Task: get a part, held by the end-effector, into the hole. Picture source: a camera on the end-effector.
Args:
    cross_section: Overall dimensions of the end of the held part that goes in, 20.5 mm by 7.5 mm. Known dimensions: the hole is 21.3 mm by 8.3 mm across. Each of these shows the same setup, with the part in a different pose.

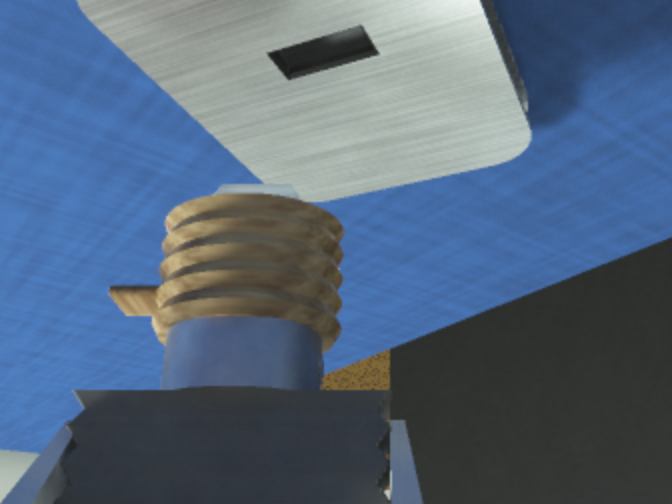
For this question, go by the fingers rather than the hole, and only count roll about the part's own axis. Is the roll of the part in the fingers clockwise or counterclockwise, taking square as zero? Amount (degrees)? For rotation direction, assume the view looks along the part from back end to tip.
0°
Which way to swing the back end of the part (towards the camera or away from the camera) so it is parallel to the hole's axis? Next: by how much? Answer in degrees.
away, 1°
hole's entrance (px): (323, 53)
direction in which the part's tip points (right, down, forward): [0.00, -0.91, 0.42]
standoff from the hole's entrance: 31.4 mm

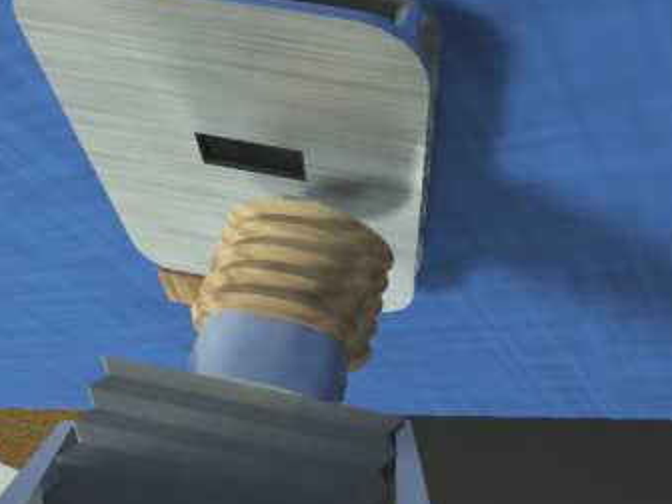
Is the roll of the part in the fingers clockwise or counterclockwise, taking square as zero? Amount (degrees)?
clockwise, 1°
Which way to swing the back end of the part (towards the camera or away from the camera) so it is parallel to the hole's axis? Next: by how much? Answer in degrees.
0°
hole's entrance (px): (251, 157)
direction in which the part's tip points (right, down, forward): [0.21, -0.84, 0.49]
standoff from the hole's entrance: 2.7 mm

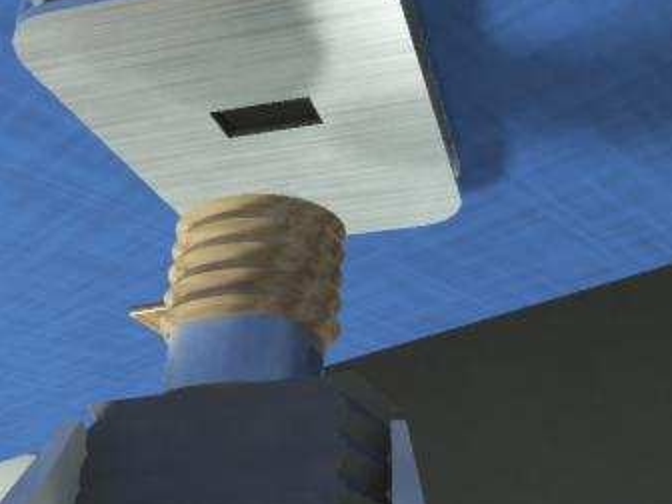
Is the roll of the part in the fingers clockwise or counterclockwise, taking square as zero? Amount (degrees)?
counterclockwise, 23°
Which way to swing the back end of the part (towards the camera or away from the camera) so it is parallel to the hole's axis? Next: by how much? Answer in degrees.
away, 3°
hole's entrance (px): (267, 118)
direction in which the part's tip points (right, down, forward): [0.02, -0.89, 0.46]
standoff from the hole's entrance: 18.6 mm

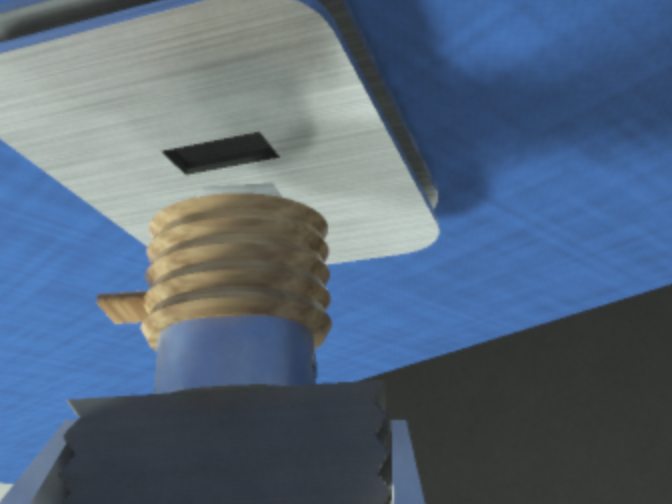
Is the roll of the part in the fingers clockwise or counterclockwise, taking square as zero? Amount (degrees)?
0°
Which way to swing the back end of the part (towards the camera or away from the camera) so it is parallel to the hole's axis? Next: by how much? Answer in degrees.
away, 2°
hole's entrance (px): (220, 154)
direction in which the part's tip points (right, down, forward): [-0.06, -0.90, 0.42]
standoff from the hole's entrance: 7.9 mm

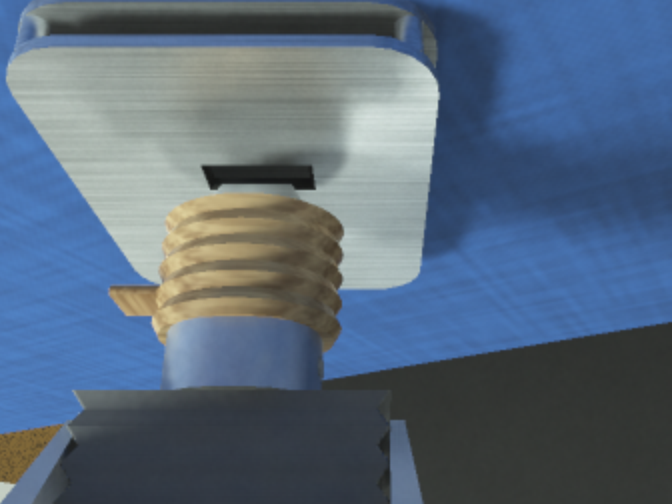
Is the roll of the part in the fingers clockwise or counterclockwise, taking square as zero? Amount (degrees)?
0°
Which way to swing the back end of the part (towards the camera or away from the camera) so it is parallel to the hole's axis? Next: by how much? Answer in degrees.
0°
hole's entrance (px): (259, 177)
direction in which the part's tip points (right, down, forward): [0.00, -0.91, 0.42]
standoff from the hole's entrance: 3.1 mm

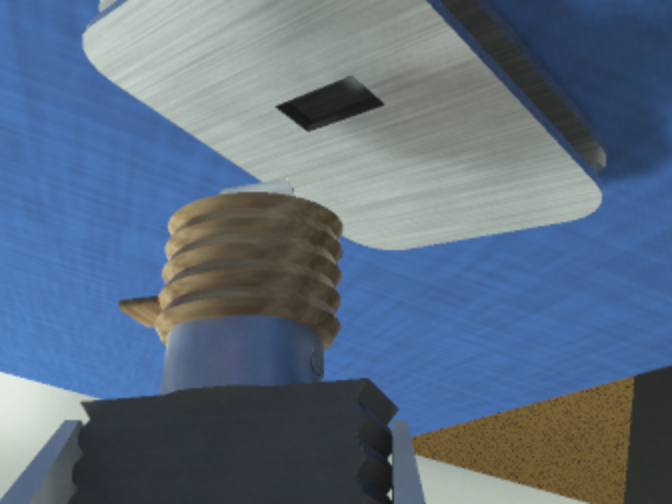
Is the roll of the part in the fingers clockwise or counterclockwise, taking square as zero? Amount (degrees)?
counterclockwise, 15°
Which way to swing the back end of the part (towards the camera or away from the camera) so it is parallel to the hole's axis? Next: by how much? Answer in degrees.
away, 5°
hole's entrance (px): (328, 105)
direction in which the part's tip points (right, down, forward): [0.00, -0.91, 0.42]
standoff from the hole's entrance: 16.6 mm
